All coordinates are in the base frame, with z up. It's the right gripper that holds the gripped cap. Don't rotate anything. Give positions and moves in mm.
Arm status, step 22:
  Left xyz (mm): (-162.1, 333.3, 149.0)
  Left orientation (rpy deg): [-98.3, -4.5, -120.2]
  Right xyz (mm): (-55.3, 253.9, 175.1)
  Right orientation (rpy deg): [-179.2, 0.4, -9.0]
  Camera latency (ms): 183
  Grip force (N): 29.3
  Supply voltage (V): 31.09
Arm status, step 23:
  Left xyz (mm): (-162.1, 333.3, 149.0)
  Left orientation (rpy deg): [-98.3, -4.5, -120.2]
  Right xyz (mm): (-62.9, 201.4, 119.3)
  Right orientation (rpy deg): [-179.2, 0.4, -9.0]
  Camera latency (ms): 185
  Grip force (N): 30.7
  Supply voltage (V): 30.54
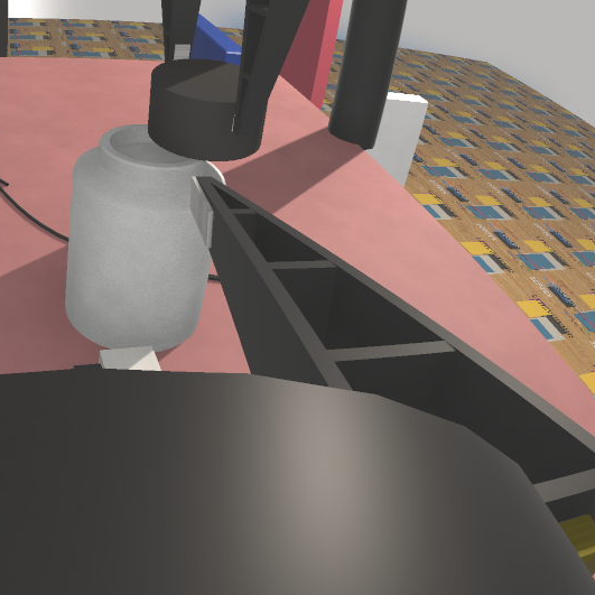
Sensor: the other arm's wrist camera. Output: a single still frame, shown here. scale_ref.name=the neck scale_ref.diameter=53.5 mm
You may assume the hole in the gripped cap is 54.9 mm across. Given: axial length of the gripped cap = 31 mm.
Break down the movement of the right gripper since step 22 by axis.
(-7.6, -52.5, -55.8)

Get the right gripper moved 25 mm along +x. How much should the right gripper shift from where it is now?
(25.0, 0.0, 0.0)
